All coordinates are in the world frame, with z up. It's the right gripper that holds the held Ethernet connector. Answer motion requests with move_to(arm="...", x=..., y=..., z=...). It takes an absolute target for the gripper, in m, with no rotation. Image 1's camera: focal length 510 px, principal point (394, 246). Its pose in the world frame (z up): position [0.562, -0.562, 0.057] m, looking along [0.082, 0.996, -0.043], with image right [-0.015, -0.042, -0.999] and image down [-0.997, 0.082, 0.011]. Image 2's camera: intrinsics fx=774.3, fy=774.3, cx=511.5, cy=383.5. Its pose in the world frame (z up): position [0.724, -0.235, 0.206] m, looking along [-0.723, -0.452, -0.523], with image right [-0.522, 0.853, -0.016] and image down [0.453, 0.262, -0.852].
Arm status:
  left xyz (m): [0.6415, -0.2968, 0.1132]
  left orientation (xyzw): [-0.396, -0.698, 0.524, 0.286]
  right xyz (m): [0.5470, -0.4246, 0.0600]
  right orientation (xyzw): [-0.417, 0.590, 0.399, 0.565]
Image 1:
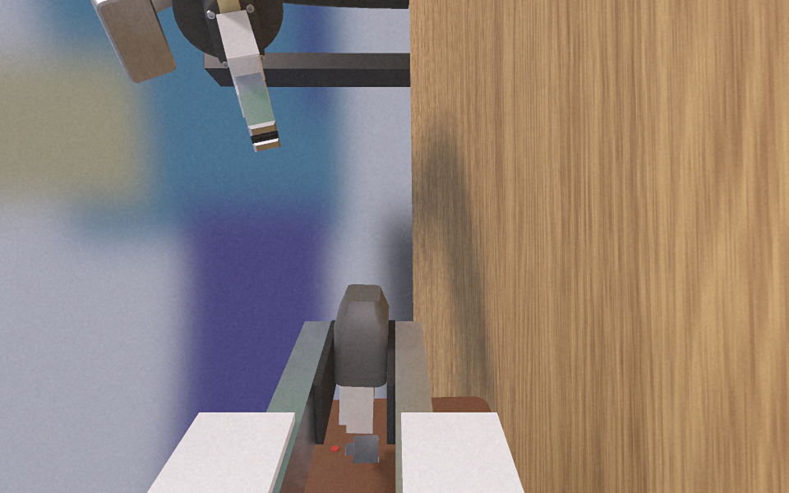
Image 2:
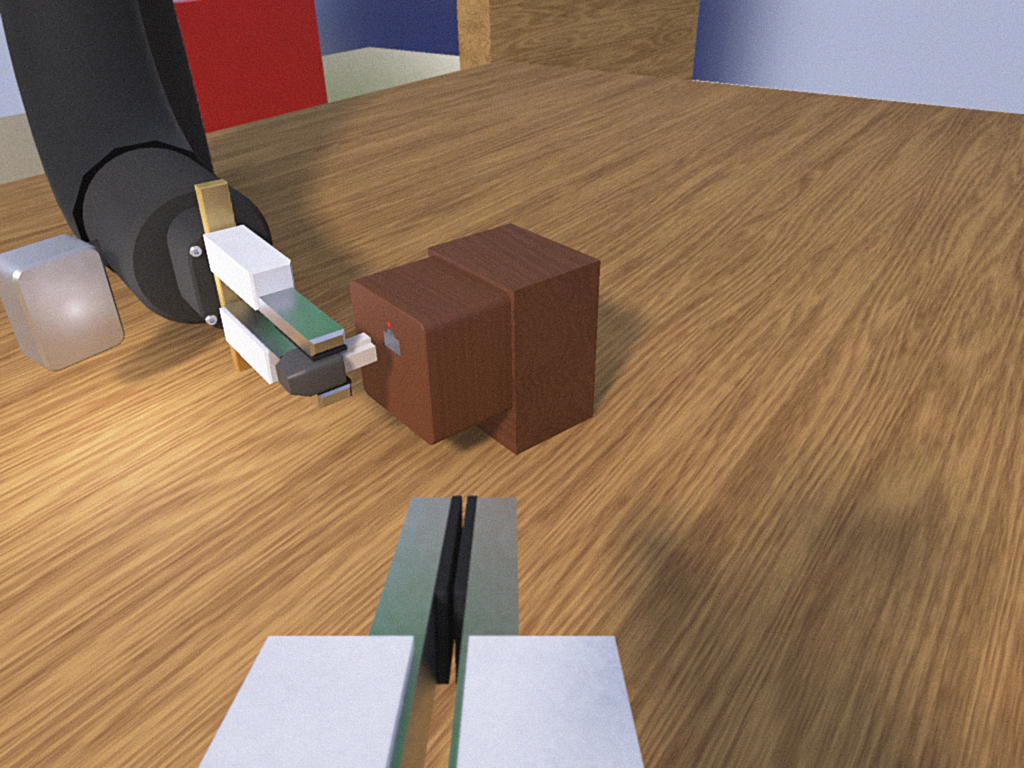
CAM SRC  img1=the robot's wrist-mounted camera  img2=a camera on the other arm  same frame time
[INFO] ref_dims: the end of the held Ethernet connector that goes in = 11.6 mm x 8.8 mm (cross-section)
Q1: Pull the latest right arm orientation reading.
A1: [-0.417, 0.590, 0.399, 0.565]

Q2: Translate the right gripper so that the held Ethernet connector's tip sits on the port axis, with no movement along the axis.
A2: move_to(arm="right", x=0.5474, y=-0.4236, z=0.0588)
